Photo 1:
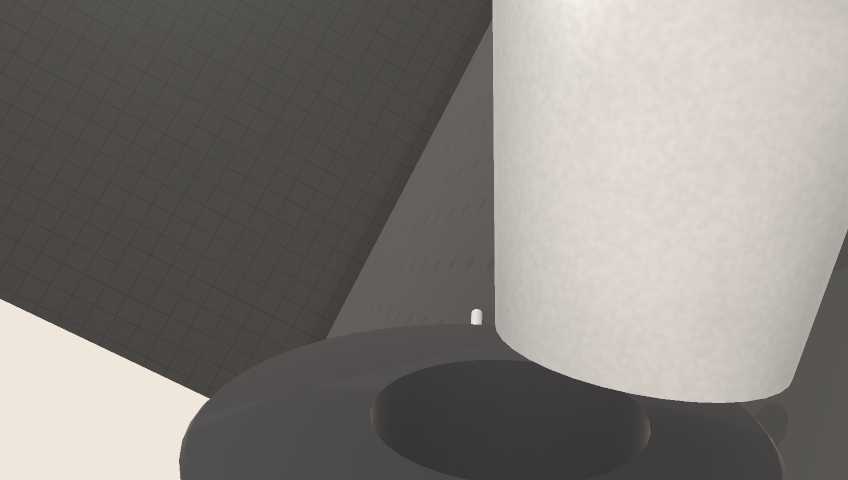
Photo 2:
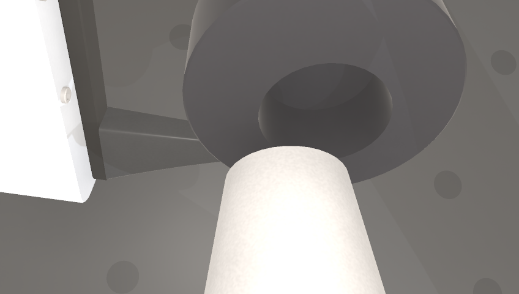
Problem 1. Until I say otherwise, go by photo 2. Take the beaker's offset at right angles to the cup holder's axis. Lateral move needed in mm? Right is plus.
12.3 mm
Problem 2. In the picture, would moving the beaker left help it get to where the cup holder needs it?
No
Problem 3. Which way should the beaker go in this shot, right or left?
It should go right.
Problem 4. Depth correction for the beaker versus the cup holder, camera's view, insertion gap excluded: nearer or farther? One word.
nearer
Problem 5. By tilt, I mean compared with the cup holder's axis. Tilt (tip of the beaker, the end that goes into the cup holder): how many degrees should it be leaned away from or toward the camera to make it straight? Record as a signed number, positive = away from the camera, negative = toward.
5°
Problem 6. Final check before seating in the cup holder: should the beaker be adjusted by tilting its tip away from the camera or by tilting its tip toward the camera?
It should be adjusted by tilting its tip 5° away from the camera.
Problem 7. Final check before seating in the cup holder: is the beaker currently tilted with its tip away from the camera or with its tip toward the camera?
It is tilted with its tip 5° toward the camera.
